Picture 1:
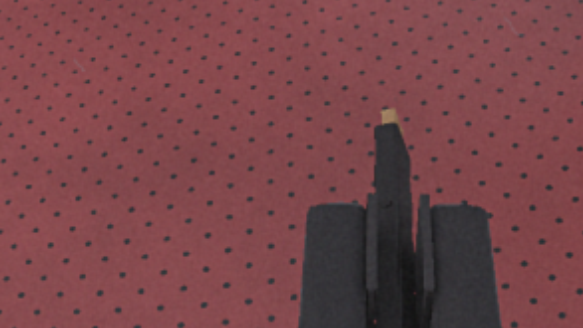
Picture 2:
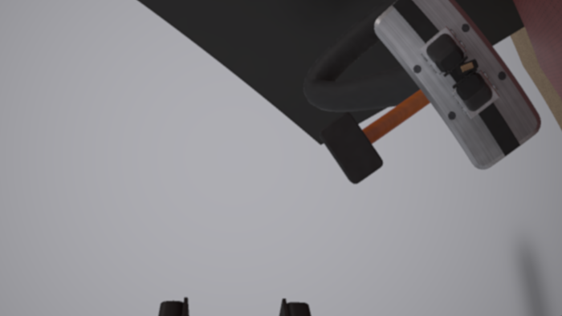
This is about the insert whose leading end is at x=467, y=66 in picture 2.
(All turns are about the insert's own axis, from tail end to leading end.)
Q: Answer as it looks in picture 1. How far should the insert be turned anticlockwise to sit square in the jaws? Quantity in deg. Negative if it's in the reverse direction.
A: -17
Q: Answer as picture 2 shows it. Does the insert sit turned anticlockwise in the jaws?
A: no
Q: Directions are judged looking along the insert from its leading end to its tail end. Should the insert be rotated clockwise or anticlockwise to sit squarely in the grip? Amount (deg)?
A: anticlockwise, 17°
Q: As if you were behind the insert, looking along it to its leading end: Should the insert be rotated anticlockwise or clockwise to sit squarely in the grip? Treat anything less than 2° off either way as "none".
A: clockwise
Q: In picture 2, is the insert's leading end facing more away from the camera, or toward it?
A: toward
